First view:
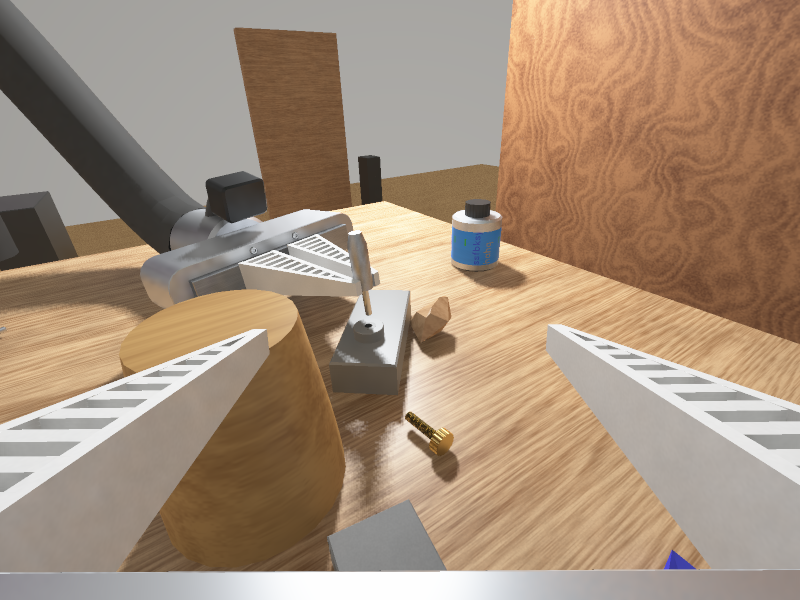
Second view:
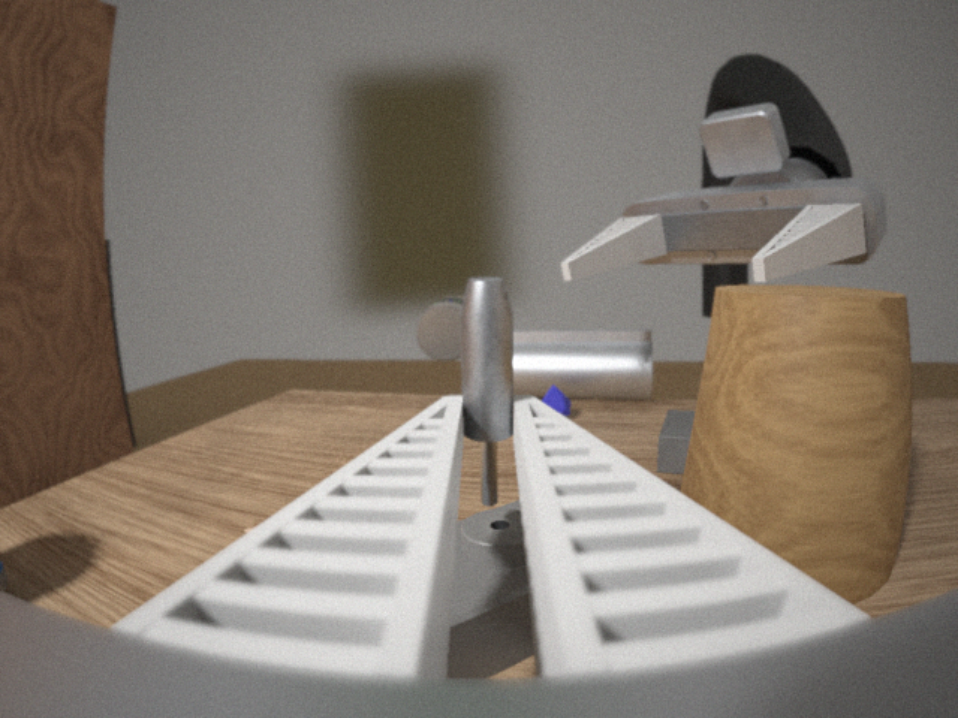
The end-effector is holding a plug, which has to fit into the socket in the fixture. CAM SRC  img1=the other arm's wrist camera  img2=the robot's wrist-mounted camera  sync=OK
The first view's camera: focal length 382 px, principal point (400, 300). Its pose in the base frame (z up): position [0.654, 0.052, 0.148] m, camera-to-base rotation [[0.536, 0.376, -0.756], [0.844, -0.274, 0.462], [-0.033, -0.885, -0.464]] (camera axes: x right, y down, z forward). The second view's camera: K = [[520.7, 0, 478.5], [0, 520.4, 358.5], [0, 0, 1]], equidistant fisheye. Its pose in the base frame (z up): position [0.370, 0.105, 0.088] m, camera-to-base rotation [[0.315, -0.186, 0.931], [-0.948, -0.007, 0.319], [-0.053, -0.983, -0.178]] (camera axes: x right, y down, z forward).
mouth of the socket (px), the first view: (368, 325)
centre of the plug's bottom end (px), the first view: (369, 314)
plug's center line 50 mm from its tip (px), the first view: (355, 234)
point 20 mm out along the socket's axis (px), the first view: (366, 296)
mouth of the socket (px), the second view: (499, 525)
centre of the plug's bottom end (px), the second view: (489, 503)
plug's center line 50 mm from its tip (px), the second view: (486, 284)
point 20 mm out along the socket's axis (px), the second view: (496, 446)
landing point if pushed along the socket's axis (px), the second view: (490, 527)
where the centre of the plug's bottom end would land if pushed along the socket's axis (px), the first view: (369, 323)

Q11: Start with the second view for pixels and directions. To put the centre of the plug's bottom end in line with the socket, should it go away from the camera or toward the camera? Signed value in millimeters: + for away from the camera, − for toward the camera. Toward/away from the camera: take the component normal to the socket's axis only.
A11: 1.0

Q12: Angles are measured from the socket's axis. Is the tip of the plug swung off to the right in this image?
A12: No.

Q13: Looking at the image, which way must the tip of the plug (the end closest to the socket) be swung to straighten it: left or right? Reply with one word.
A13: right

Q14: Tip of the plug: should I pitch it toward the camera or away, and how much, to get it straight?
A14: Toward, 4°

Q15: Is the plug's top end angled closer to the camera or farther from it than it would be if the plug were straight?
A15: It's angled closer to the camera.
